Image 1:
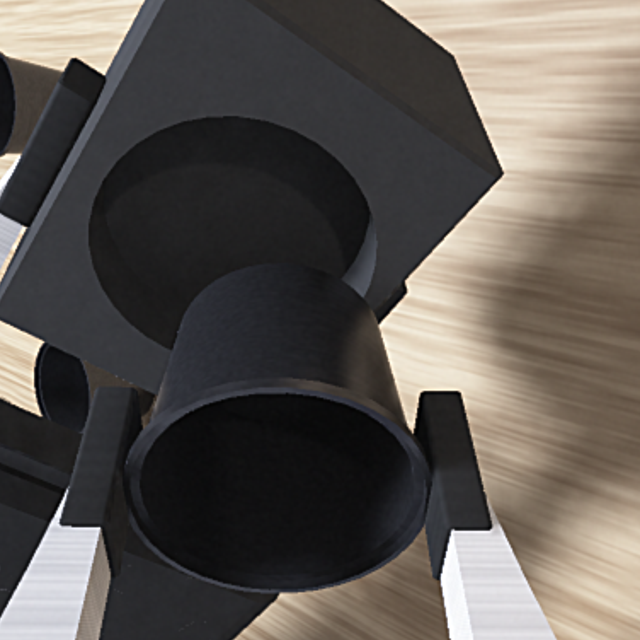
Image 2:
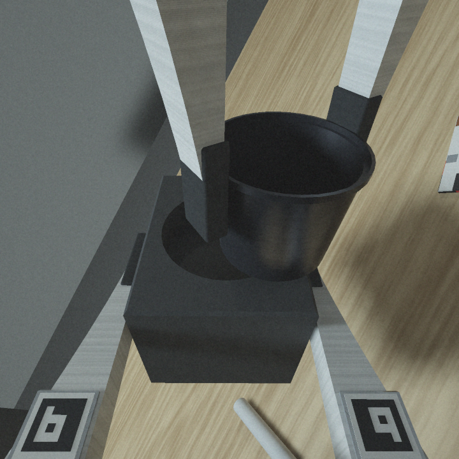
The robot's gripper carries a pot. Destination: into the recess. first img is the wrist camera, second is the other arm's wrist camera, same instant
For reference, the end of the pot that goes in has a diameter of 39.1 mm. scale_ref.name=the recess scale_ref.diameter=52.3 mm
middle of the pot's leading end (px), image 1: (279, 349)
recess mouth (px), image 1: (233, 254)
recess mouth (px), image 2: (226, 228)
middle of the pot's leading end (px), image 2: (271, 239)
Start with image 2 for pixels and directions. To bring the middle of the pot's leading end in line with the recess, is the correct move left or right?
left
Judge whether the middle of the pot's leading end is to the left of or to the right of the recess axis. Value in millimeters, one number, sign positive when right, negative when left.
18.2
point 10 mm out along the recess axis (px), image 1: (230, 286)
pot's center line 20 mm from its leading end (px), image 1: (278, 421)
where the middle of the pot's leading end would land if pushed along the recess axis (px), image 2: (270, 247)
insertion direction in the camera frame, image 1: [0.00, -0.66, 0.75]
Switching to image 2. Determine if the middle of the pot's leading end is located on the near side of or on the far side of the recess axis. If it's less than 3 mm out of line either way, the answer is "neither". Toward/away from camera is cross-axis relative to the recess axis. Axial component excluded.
near side
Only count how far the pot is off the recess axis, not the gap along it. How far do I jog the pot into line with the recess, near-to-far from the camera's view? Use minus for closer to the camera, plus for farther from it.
+8.4 mm
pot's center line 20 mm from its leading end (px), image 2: (278, 196)
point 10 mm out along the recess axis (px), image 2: (226, 210)
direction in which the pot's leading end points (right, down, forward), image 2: [-0.02, 0.72, 0.69]
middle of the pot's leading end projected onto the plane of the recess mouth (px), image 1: (280, 334)
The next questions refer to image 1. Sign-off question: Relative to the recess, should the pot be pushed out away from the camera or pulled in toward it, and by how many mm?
In toward the camera, 17.6 mm
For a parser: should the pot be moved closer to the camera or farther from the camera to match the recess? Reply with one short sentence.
It should be moved closer to the camera.
